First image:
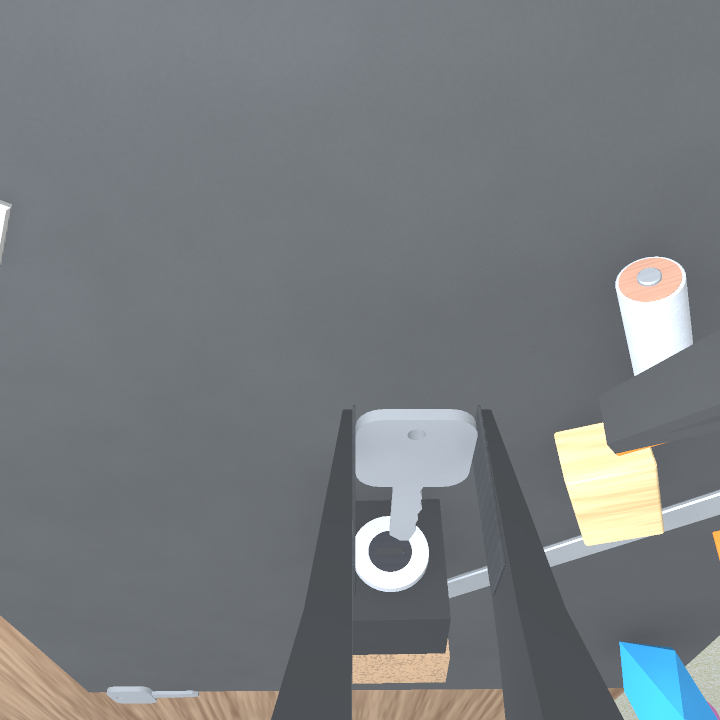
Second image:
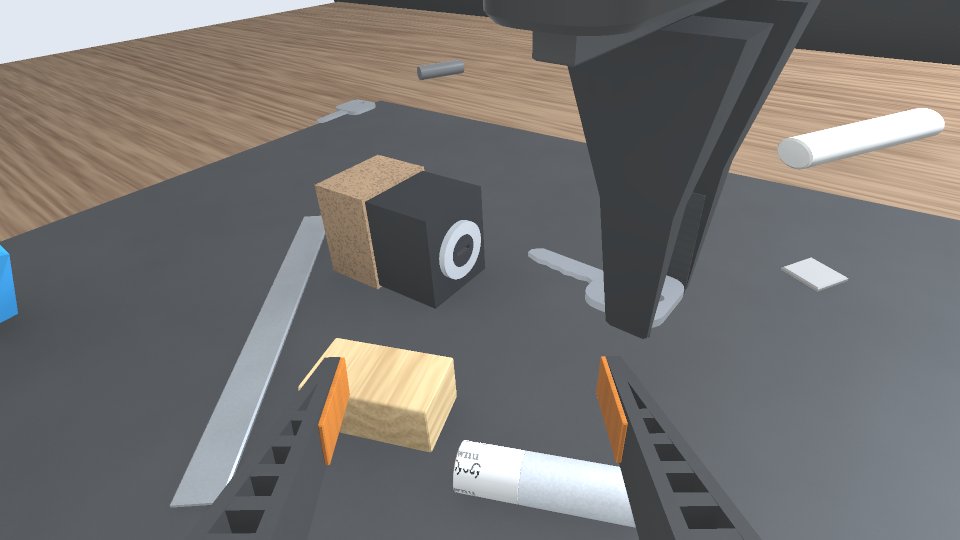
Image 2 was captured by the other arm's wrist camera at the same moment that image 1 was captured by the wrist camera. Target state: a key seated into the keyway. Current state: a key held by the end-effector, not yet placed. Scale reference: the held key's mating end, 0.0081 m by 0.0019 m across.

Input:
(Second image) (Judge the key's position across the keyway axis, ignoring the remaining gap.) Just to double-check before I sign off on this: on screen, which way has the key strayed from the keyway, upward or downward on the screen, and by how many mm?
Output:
Upward, 7.4 mm
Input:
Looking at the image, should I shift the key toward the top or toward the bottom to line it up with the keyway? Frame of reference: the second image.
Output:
Shift it toward the bottom of the image.
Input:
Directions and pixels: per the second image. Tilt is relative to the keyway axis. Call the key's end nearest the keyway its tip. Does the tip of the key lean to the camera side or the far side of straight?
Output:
It leans to the far side, by 2°.
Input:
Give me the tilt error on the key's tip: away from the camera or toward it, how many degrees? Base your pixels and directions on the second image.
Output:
Away from the camera, 2°
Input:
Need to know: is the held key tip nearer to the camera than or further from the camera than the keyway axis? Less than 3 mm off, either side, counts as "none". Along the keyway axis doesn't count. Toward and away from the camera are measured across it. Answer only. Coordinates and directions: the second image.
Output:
nearer
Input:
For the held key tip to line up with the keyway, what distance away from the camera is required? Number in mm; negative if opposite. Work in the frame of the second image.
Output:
10.3
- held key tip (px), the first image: (404, 537)
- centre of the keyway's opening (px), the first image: (390, 550)
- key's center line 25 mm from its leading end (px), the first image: (409, 488)
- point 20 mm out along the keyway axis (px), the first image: (389, 521)
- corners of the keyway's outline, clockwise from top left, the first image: (377, 548), (402, 547), (403, 553), (377, 554)
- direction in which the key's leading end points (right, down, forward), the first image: [0.00, 0.67, 0.74]
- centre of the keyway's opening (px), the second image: (463, 250)
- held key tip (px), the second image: (530, 252)
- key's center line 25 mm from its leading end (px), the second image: (590, 275)
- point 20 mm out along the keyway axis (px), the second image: (503, 264)
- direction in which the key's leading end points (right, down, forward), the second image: [-0.78, -0.33, 0.53]
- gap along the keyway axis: 34.4 mm
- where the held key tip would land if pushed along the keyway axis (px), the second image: (455, 228)
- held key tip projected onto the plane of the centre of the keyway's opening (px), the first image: (403, 587)
